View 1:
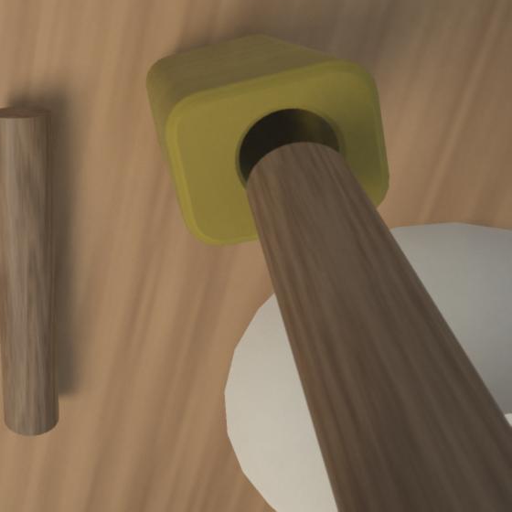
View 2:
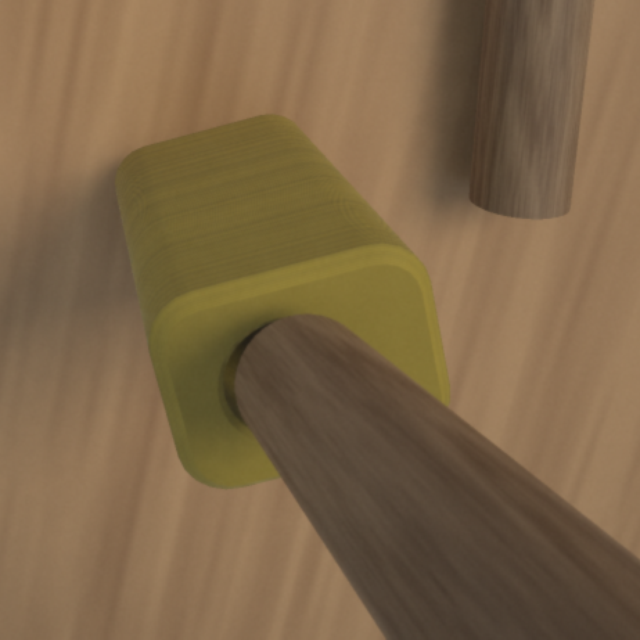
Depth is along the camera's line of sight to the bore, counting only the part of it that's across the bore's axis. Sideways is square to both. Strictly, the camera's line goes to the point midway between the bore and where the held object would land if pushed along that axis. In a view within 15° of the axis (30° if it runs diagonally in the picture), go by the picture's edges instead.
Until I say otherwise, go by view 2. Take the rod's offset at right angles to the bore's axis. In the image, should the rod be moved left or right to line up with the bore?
Left

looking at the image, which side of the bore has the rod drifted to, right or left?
right

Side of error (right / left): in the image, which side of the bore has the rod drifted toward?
Right

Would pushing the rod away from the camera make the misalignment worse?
No

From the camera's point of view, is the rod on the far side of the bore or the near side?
The near side

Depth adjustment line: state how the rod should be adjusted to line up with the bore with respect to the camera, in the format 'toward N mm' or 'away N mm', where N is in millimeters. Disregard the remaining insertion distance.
away 3.1 mm

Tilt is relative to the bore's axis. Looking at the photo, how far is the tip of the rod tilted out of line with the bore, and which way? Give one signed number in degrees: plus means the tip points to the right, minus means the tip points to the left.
-7°

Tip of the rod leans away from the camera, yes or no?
Yes
